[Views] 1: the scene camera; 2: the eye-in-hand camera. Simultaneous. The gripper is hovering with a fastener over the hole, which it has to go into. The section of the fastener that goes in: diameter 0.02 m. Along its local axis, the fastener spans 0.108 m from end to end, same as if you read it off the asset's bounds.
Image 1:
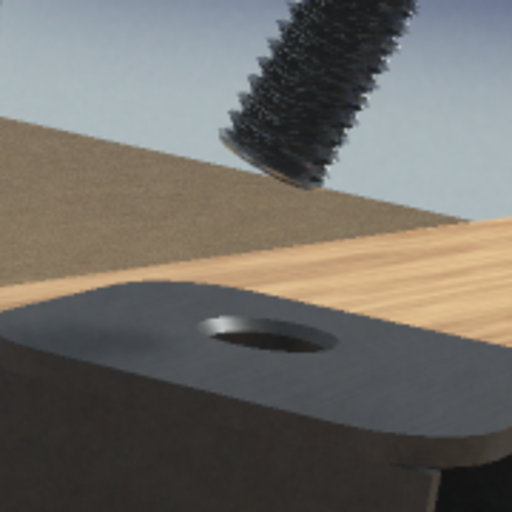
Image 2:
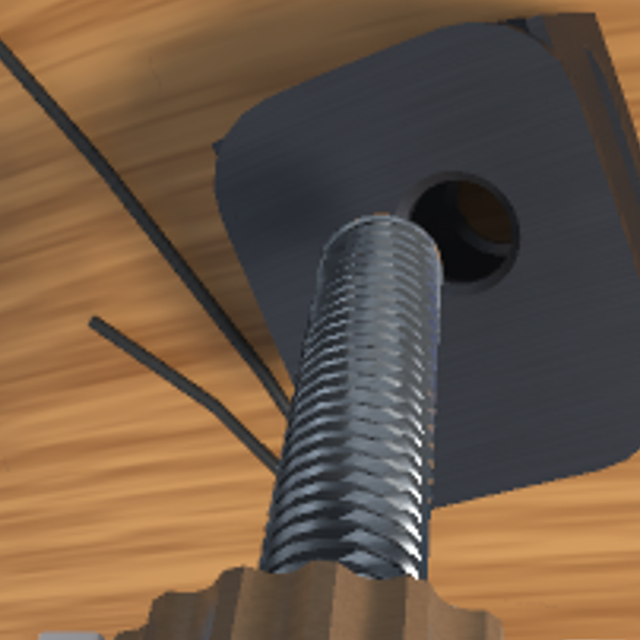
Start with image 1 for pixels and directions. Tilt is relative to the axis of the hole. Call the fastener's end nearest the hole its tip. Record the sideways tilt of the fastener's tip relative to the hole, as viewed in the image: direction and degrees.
Left, 21.1°
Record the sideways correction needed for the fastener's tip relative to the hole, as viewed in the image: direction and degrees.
Right, 21.1°
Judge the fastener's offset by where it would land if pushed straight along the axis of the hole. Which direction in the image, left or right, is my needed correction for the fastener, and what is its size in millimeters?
Right, 3.9 mm
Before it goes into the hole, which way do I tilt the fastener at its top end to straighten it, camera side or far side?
Far side
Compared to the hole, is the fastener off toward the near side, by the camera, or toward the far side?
Toward the near side, 2.5 mm.
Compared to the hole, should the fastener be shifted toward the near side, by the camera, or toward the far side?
Toward the far side, 2.5 mm.
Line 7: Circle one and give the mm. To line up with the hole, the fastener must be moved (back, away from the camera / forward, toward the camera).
Back, away from the camera, 2.5 mm
